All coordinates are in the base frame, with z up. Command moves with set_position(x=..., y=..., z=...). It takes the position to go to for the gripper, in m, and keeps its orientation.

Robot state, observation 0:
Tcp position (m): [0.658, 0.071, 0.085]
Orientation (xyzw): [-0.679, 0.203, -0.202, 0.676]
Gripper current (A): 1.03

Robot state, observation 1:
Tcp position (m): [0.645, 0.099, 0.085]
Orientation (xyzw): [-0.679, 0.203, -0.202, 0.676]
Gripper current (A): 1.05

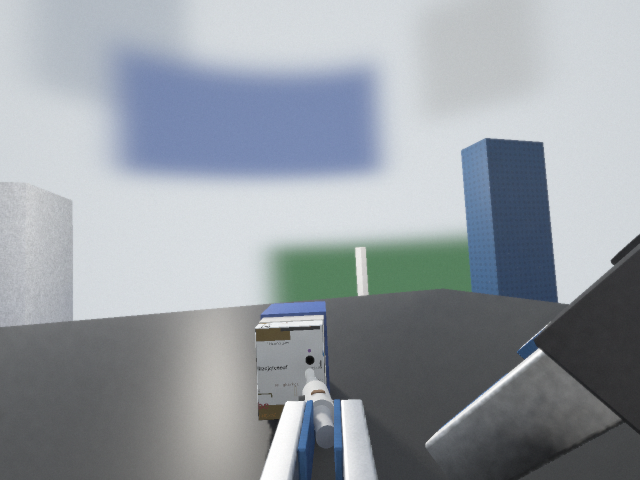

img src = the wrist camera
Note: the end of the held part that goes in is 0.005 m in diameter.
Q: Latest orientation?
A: [-0.679, 0.203, -0.202, 0.676]

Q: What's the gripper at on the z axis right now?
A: 0.085 m

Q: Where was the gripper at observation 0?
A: [0.658, 0.071, 0.085]
